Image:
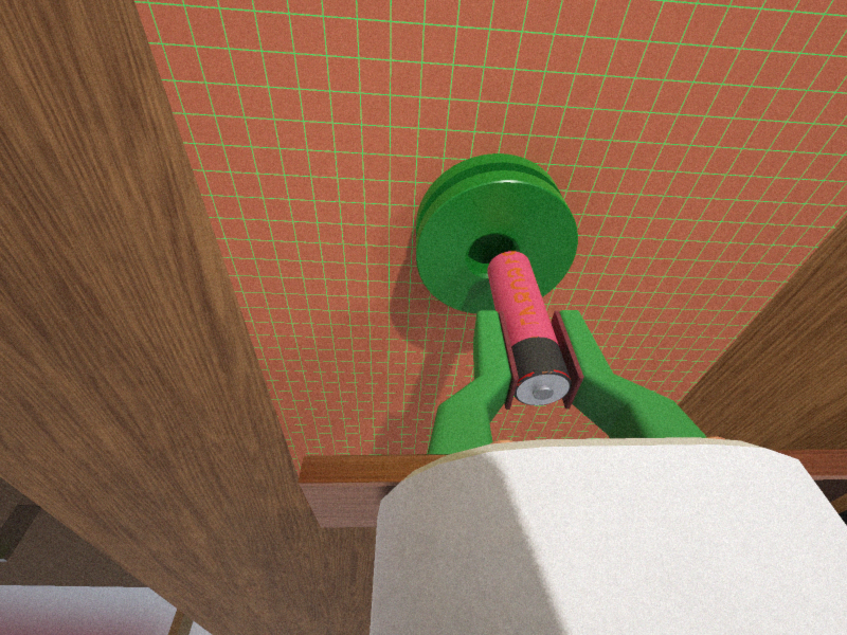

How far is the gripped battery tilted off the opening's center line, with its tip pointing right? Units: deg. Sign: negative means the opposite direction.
0
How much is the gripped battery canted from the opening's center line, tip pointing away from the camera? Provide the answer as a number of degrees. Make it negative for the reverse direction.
0
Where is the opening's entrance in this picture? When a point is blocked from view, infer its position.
[492, 256]
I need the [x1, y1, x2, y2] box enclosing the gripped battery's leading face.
[487, 250, 529, 284]
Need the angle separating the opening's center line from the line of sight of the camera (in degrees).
37°
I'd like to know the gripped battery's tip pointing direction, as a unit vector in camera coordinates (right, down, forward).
[-0.02, -0.69, 0.72]
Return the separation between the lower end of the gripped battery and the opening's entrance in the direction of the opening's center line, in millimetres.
7.5 mm
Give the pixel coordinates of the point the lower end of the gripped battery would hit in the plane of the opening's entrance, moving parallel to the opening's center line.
[504, 255]
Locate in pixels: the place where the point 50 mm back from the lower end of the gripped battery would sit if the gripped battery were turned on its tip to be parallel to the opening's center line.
[542, 390]
